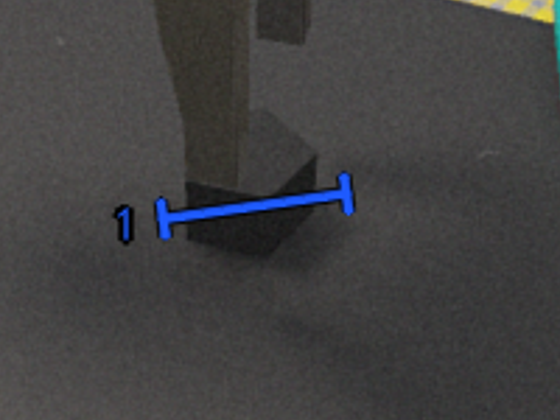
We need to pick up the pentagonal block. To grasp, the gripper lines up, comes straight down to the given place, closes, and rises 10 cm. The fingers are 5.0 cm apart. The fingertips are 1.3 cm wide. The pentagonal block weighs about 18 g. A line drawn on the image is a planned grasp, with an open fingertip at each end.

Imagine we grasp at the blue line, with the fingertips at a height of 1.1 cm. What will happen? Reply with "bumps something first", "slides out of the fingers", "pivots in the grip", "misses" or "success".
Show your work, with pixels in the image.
Open fingertips: [163, 218] and [346, 193]
Way in: clear.
The fingers overlap it by 1.1 cm from their tips.
Width at the pads: 3.5 cm
Once gripped, the pads press on it about 20° from head-on.
Weight: about 18 g
Center of mass: [244, 182], 1.0 cm horizontally from the middle of where it's gripped
The pads can hold that.
Answer: success
